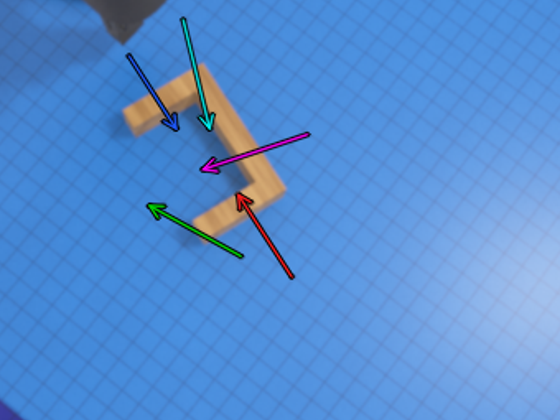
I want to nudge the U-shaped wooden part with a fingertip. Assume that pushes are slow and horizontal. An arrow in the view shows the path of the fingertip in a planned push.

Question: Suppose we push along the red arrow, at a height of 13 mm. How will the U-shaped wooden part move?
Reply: It slides along with almost no turn.
